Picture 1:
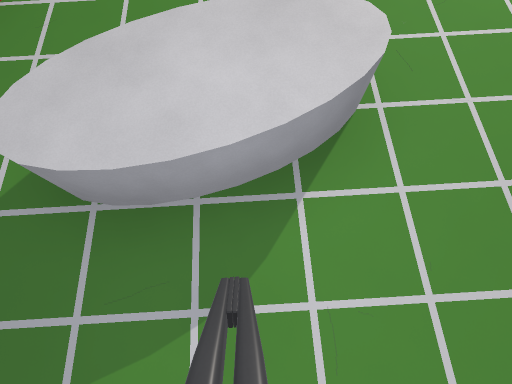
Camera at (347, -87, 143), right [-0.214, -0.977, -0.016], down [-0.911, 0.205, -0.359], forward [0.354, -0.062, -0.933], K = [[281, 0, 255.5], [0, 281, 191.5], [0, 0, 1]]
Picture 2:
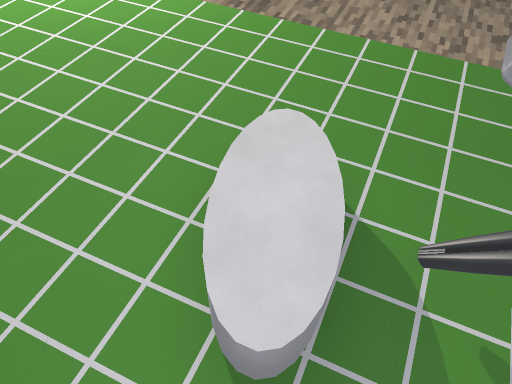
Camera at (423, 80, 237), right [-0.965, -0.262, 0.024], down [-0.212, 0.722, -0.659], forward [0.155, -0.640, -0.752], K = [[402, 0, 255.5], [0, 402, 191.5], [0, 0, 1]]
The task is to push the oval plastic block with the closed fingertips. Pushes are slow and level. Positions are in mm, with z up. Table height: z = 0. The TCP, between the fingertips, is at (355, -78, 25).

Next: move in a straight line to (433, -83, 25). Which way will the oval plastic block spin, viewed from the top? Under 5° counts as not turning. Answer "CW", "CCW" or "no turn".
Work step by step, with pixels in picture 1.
The push goes from (235, 284) to (215, 121).
In picture 1, it goes mostly up.
The center of mass is at (209, 99).
The push's line passes through the center of mass.
Pushing up, through the center of mass, slides it with almost no turn.
Answer: no turn

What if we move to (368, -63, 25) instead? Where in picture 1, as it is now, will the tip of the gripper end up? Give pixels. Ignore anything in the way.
(194, 260)

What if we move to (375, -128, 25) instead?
(339, 211)

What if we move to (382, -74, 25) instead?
(214, 221)

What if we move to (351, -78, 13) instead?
(239, 294)

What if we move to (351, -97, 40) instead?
(285, 279)

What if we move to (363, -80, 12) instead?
(238, 265)
